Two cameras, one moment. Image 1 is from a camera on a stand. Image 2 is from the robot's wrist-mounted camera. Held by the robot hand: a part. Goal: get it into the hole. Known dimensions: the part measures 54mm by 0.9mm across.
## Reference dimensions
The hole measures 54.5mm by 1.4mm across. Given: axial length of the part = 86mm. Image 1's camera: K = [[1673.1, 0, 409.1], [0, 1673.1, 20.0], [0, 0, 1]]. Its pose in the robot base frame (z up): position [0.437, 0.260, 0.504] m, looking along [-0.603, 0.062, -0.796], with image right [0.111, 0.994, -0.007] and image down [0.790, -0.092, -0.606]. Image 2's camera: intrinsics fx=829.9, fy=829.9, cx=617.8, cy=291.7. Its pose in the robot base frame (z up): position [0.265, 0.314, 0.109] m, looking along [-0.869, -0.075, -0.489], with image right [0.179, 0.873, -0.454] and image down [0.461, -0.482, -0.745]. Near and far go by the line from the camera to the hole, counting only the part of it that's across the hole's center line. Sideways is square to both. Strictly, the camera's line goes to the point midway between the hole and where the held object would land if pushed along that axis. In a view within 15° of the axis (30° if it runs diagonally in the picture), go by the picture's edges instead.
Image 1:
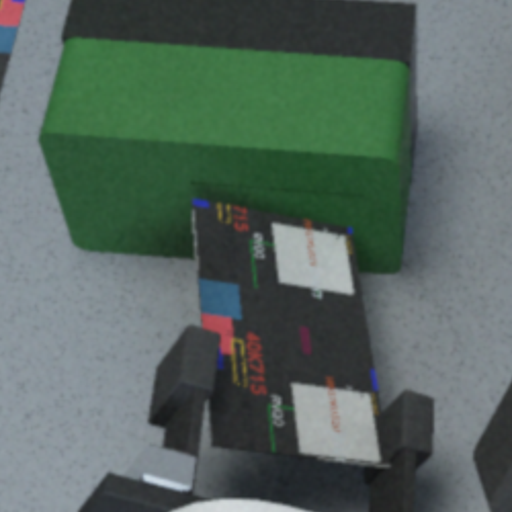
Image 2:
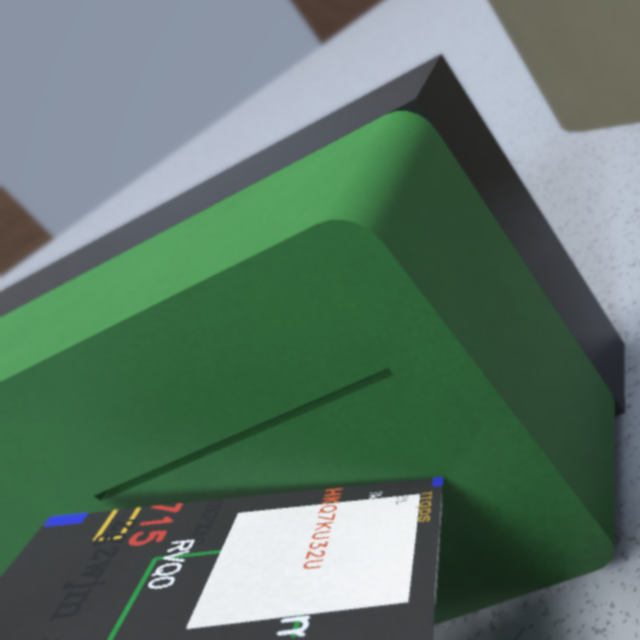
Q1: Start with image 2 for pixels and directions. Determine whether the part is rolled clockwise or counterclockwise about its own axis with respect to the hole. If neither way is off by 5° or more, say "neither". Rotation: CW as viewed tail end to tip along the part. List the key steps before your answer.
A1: Across its tip, its midline runs from (61,517) to (433,479)
Matched to the hole, that would run from (102,582) to (406,412)
So it's rolled about 27° clockwise
=> clockwise

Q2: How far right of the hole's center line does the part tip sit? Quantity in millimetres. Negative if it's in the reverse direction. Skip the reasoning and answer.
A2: 5.9

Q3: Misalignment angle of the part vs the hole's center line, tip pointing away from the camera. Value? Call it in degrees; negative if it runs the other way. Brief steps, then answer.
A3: If it were straight, the part would be seen about 51° from end-on
It's seen about 35° from end-on
Its tail end leans 51 - 35 = 16° closer to the camera, so its tip points farther from the camera
=> 16

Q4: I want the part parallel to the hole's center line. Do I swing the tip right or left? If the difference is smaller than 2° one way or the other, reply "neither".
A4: neither

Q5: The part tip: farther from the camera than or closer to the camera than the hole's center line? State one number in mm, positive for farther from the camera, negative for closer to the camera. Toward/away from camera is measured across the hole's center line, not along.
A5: 5.1

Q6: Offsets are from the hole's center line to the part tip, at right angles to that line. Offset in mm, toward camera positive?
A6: -5.1 mm
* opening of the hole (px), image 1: (277,189)
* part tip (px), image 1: (273,214)
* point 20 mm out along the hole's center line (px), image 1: (268,245)
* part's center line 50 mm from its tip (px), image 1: (289,348)
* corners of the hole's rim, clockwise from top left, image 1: (193,181), (361,194), (361,196), (193,184)
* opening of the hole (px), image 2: (235,438)
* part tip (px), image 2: (253,498)
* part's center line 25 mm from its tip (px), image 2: (199,620)
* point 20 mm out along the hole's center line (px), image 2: (173,550)
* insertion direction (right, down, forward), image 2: [0.00, -0.55, 0.84]
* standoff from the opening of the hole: 4.4 mm
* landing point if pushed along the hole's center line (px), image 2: (264,475)
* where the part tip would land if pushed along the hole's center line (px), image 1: (275,201)

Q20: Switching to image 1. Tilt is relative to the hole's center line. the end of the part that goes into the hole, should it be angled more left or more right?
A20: right

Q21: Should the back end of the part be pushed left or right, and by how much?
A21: Left, 13°
